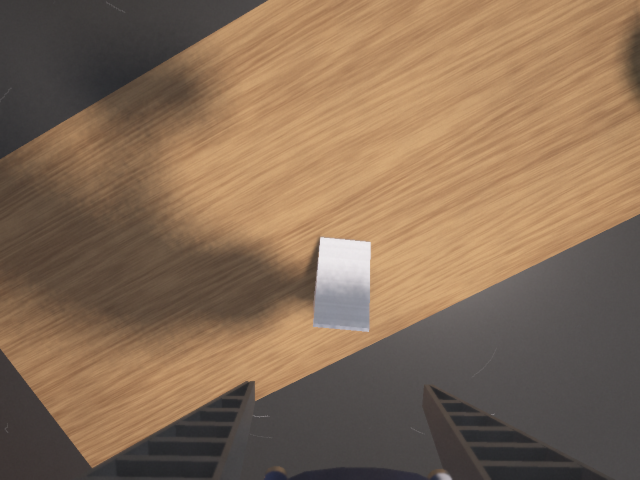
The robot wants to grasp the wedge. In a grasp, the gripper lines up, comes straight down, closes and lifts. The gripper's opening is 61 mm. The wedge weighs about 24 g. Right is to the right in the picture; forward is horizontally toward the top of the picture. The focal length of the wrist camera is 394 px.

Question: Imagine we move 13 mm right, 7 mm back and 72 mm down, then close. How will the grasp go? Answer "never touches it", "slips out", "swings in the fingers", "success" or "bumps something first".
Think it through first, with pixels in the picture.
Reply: Open fingertips: (300, 325) and (411, 327)
Their height above the table: 33 mm
Way in: clear.
The fingers overlap it by 4 mm from their tips.
Width at the pads: 29 mm
Once gripped, the pads press on it head-on.
Weight: about 24 g
Center of mass: (341, 287), 14 mm horizontally from the middle of where it's gripped
The pads can hold that.
Answer: success
